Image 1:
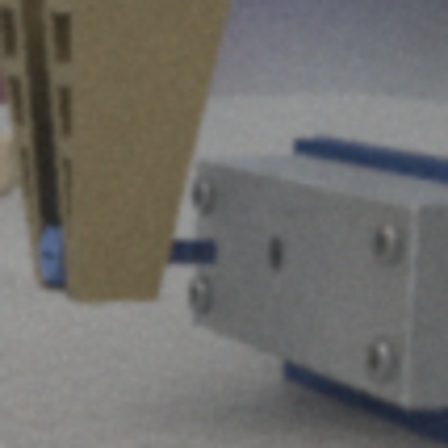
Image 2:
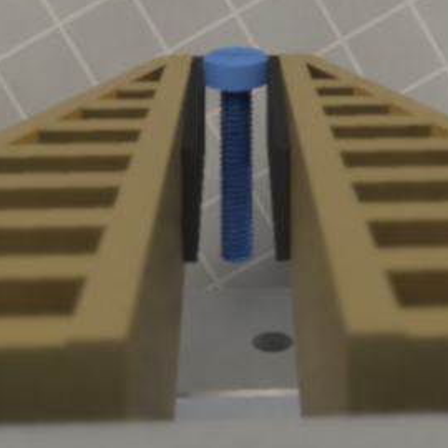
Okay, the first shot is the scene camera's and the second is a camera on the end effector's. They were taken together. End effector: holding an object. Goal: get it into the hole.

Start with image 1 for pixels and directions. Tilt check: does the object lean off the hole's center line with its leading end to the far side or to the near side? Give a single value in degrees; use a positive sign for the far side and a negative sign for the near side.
0.0
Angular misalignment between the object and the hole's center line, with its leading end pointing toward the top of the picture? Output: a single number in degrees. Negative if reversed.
0.0
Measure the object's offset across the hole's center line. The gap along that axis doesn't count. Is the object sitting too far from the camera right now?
No
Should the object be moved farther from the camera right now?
Yes
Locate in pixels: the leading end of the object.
(213, 251)
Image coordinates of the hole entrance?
(276, 253)
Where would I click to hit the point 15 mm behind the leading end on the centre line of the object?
(113, 253)
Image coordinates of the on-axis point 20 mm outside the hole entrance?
(145, 256)
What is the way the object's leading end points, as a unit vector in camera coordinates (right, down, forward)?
[0.98, -0.04, 0.19]
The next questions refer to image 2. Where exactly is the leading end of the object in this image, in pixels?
(236, 256)
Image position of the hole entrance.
(272, 341)
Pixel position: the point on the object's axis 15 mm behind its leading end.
(236, 135)
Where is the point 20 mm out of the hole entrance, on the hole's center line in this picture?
(272, 183)
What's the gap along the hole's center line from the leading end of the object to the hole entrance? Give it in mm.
11 mm
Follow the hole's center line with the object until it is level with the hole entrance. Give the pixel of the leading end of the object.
(237, 347)
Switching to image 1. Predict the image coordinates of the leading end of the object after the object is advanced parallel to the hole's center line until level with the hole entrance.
(288, 249)
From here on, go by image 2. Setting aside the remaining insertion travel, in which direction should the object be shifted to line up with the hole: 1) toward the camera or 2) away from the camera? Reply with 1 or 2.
2
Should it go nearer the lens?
No
